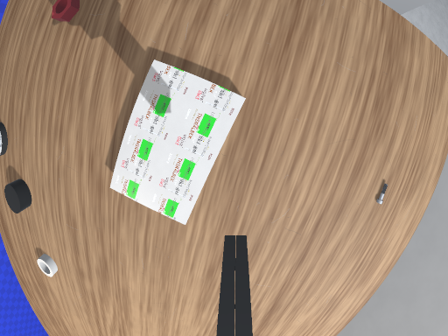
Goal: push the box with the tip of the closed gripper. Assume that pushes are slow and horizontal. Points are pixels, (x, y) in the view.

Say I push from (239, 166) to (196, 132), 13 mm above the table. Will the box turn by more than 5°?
Yes
